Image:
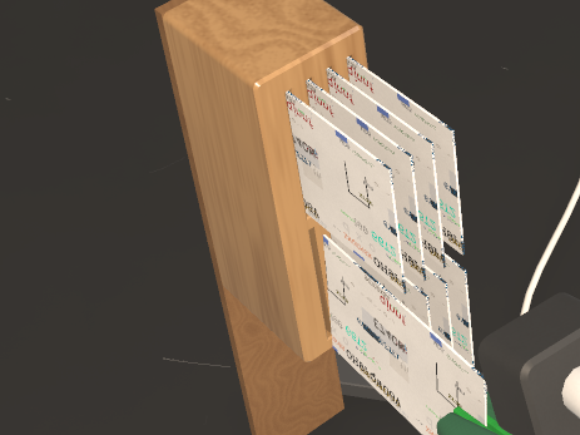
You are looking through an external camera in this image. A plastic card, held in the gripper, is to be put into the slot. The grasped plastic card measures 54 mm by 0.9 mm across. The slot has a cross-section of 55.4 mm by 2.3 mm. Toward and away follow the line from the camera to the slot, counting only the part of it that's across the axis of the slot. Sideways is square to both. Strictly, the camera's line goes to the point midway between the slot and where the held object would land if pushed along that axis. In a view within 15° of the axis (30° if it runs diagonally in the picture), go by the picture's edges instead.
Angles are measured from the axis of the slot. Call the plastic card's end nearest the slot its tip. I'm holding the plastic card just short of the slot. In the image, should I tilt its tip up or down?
Down
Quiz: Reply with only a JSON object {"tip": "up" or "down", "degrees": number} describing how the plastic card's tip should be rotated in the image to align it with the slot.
{"tip": "down", "degrees": 2}
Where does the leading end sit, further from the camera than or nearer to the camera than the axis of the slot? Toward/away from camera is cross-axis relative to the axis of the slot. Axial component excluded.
Nearer
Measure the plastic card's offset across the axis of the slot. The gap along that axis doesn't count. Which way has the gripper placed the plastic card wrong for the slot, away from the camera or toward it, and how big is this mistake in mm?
Toward the camera, 6.1 mm.
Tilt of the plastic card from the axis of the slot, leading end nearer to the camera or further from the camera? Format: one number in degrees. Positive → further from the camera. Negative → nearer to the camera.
1
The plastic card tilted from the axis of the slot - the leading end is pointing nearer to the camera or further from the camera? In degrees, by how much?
1° further
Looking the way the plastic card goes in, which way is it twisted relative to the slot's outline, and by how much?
Clockwise, 4°
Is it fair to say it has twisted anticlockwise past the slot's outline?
No
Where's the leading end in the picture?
[328, 292]
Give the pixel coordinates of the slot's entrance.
[322, 284]
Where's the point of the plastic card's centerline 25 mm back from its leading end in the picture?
[371, 331]
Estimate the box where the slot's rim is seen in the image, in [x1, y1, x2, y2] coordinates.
[310, 227, 333, 338]
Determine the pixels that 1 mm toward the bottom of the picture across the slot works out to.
2.8
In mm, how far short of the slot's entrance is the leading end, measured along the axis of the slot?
8.9 mm
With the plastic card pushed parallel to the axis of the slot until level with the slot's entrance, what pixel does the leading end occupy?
[313, 278]
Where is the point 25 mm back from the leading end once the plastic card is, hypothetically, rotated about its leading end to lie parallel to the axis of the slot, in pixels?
[373, 330]
